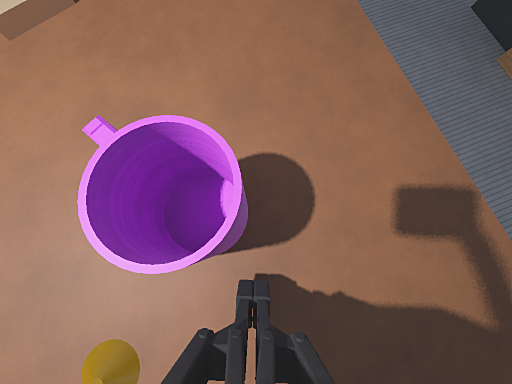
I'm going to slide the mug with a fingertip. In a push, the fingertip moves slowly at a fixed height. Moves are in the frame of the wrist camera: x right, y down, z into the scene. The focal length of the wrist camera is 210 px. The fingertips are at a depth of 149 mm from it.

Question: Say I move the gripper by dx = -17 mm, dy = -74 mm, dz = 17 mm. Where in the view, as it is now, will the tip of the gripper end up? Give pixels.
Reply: (231, 189)

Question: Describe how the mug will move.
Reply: It slides, and turns counterclockwise by about 30° (seen from above).
